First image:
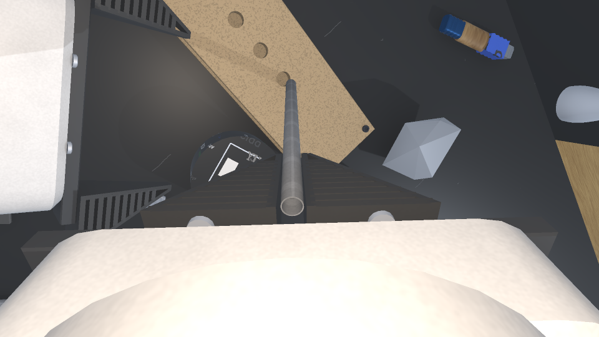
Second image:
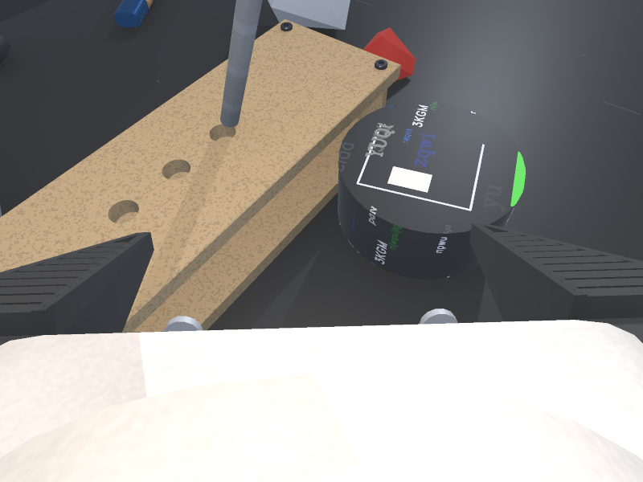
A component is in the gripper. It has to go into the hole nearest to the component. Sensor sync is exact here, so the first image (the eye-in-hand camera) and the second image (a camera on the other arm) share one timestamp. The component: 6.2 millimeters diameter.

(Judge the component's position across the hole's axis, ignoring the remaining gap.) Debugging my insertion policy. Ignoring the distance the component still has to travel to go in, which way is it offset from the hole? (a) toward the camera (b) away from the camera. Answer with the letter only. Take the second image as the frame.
b
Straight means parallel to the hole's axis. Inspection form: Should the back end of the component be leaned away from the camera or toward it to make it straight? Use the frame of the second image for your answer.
The back end should be leaned 17° away from the camera.
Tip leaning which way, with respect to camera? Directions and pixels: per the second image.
Away from the camera.
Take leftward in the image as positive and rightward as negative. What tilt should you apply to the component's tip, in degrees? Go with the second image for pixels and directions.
-13°
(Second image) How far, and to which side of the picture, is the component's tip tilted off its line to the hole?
13° to the left
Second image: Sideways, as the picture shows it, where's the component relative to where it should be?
Too far right
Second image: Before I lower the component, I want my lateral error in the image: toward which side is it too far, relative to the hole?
The right.
